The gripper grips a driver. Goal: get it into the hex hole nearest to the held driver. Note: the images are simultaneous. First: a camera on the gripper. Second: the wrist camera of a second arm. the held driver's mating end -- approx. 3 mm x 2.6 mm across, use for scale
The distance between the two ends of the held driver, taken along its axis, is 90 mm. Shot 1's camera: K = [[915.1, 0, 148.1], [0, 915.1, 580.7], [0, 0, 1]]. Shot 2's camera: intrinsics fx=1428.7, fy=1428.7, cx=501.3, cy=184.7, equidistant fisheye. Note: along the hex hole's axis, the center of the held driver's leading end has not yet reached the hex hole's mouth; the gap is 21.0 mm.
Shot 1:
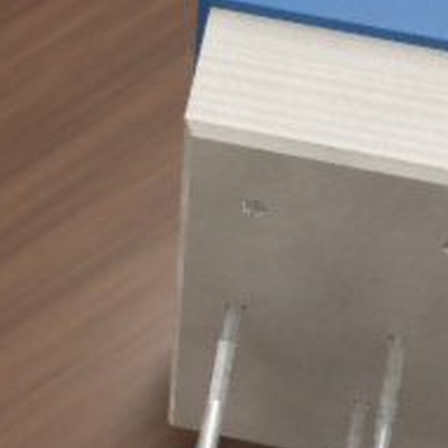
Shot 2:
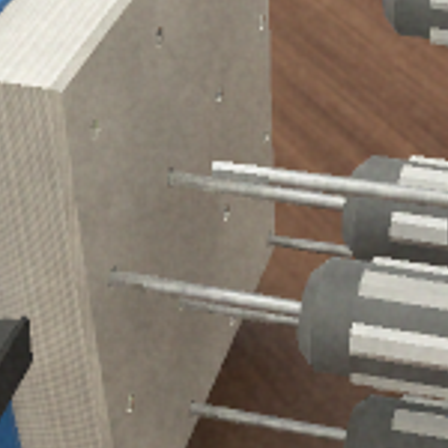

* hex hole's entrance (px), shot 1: (254, 208)
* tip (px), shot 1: (225, 344)
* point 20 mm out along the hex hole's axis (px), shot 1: (228, 325)
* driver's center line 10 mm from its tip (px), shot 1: (214, 403)
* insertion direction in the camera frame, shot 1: [0.21, -0.96, 0.18]
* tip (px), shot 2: (213, 169)
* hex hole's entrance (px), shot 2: (94, 129)
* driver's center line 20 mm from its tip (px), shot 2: (330, 184)
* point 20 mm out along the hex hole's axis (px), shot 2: (206, 146)
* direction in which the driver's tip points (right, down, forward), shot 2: [-0.99, -0.13, 0.06]
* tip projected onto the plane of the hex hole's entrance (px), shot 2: (97, 151)
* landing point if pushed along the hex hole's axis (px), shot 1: (251, 224)
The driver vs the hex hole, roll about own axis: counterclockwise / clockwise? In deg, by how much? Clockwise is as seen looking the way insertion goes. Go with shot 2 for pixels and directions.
Can't tell exactly from this view: somewhere between 26° clockwise and 11° counterclockwise. A closer look or another angle would help.
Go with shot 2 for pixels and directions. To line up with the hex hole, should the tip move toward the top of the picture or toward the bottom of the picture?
up
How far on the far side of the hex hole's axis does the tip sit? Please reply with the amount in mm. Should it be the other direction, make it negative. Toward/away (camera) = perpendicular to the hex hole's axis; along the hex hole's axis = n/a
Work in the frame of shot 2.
2.7
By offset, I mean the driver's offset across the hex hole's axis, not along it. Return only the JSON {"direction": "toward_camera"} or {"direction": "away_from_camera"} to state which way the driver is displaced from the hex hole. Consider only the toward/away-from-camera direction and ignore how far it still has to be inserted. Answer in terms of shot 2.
{"direction": "away_from_camera"}
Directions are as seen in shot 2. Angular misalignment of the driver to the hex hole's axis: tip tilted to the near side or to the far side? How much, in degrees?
1° to the near side
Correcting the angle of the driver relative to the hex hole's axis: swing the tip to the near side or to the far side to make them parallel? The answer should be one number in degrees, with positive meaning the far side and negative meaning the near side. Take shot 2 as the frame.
1
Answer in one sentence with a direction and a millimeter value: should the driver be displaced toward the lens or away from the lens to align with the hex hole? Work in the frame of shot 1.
It should be displaced 4.4 mm toward the lens.
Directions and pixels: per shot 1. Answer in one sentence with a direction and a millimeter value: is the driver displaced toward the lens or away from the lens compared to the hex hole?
It is displaced 4.4 mm away from the lens.
